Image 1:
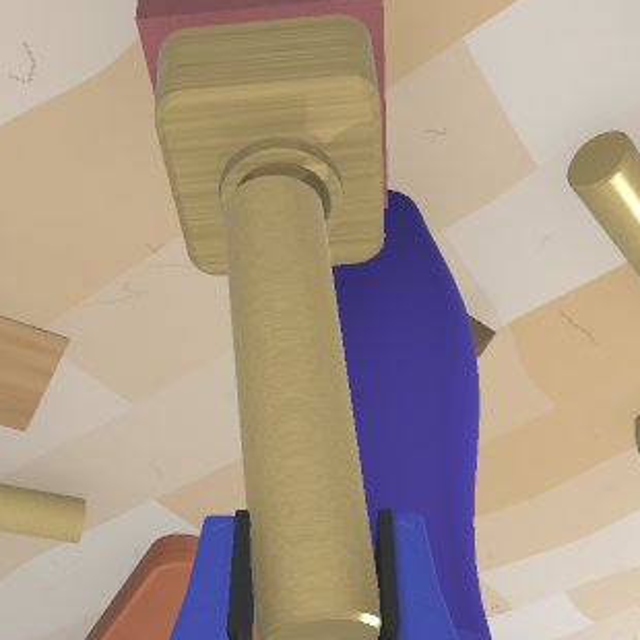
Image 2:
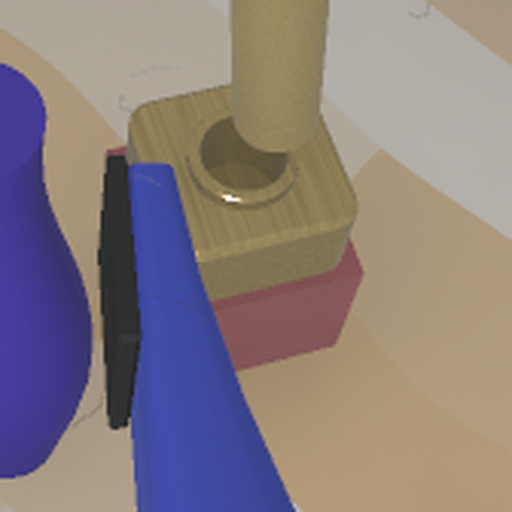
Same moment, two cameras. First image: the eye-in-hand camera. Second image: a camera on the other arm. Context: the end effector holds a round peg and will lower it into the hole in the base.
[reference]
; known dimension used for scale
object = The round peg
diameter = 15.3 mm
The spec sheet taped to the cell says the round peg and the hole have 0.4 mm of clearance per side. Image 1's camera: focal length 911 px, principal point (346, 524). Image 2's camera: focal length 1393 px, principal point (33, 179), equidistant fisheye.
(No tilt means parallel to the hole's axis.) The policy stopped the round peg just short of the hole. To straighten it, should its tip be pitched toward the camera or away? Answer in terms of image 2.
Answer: Its tip should be pitched toward the camera.
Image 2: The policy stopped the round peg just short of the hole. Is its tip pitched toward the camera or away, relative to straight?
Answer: Its tip is pitched away from the camera.
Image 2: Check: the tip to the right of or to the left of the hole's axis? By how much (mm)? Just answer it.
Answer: Right, 4 mm
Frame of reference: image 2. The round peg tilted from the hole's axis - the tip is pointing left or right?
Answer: Right
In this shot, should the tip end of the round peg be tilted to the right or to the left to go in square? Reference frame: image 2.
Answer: It should be tilted to the left.
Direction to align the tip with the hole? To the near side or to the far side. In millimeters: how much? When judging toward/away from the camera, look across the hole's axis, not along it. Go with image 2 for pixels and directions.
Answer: Near side, 4 mm
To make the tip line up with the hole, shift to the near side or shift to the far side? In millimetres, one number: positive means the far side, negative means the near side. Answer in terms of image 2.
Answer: -4
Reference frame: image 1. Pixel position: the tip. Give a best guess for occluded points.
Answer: (272, 211)
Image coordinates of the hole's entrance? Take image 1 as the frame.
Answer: (281, 205)
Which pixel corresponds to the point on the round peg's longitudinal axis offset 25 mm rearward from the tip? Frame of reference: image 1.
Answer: (287, 342)
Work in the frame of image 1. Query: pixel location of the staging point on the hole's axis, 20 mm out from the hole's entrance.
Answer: (286, 291)
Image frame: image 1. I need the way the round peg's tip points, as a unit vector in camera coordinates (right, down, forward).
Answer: [-0.12, -0.89, 0.43]
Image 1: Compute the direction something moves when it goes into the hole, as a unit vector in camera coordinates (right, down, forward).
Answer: [-0.07, -0.84, 0.54]
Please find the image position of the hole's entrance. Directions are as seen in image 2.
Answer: (244, 152)
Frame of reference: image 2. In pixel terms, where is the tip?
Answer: (276, 116)
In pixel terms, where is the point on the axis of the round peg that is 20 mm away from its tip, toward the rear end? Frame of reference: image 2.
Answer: (278, 55)
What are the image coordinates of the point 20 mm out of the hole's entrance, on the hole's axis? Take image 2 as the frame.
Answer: (256, 88)
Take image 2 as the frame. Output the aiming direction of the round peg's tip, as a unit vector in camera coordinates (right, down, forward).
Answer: [0.13, 0.45, 0.88]
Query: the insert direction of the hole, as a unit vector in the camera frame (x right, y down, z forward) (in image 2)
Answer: [0.02, 0.52, 0.85]
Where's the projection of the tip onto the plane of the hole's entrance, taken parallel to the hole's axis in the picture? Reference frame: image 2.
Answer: (270, 141)
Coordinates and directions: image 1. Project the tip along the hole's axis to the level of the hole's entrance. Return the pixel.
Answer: (271, 177)
